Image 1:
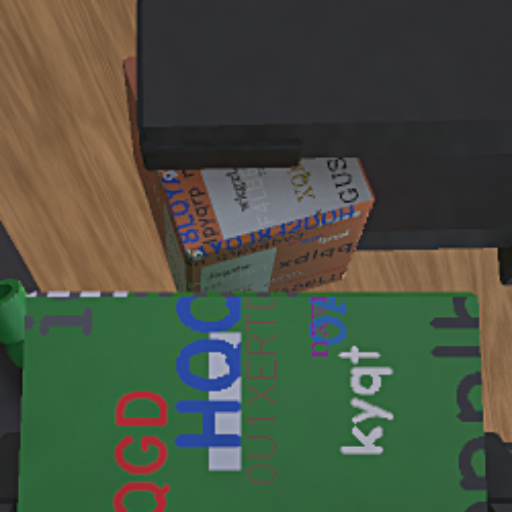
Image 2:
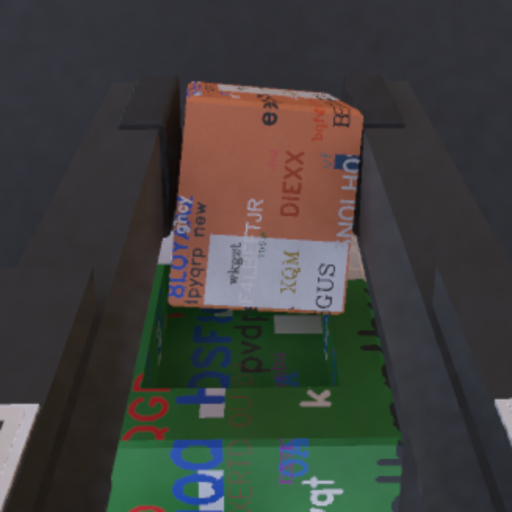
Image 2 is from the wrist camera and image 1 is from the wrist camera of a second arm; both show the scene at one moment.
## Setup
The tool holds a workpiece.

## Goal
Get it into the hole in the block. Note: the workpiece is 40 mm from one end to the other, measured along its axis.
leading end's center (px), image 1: (274, 269)
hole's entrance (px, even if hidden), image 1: (258, 334)
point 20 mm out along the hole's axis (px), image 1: (257, 229)
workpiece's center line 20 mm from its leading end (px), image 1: (241, 176)
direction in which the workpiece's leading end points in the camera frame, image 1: [0.31, 0.92, -0.25]
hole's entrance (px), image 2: (242, 318)
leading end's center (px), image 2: (249, 280)
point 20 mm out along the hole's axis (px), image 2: (241, 242)
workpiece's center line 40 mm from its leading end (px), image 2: (267, 94)
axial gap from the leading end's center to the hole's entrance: 13 mm
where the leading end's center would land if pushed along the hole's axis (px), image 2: (249, 328)
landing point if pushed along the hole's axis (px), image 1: (275, 336)
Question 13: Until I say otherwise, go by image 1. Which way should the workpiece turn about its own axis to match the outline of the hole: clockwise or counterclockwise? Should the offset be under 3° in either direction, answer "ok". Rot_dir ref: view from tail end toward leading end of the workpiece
clockwise
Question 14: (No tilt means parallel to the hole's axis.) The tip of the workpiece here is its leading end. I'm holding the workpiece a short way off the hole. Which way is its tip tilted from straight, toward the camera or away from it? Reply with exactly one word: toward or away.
toward
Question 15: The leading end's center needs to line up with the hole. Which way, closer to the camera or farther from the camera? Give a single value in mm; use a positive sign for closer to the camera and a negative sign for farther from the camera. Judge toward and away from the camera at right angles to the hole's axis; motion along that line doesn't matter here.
2
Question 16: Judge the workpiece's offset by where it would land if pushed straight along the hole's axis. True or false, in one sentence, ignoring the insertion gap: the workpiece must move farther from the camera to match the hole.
False, it must not move farther from the camera.
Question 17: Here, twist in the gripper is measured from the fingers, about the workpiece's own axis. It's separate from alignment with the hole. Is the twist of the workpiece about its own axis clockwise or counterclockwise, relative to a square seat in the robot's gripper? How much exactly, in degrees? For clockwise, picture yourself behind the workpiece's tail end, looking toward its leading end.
counterclockwise, 5°
